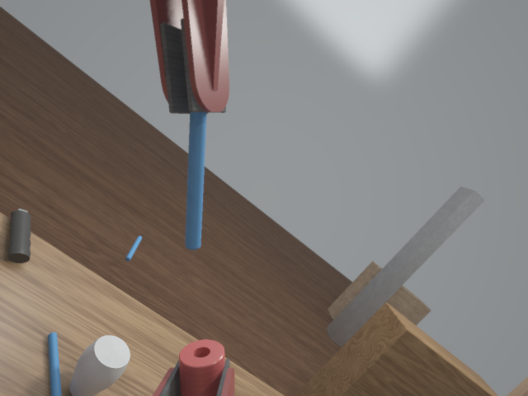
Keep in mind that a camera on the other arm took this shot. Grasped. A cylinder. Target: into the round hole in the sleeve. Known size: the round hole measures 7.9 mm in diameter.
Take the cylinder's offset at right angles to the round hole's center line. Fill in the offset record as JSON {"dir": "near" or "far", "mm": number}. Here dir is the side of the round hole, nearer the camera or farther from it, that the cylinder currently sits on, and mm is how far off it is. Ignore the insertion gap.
{"dir": "near", "mm": 3.0}

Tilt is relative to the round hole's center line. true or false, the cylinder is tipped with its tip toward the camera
false

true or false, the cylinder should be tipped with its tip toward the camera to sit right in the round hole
true

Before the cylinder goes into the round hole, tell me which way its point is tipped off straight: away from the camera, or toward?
Away

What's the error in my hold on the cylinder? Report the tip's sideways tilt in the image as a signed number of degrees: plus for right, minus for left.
-4°

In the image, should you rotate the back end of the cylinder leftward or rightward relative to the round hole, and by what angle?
Leftward, 4°

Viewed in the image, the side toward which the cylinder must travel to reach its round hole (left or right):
Right
